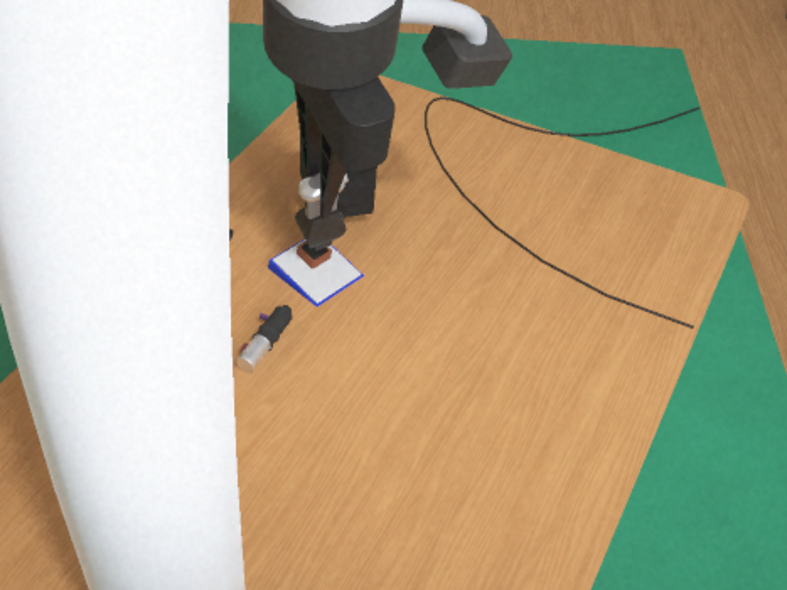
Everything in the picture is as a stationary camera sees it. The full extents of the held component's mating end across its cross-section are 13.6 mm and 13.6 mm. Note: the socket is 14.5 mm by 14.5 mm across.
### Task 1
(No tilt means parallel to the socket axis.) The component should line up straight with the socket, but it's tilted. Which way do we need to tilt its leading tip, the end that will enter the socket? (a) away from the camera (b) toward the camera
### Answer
b
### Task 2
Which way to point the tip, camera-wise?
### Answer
Toward the camera.
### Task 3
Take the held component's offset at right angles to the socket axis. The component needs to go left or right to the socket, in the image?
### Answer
Left
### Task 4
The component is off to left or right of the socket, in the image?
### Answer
Right
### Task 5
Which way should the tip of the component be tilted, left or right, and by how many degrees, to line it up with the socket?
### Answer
Left, 6 degrees
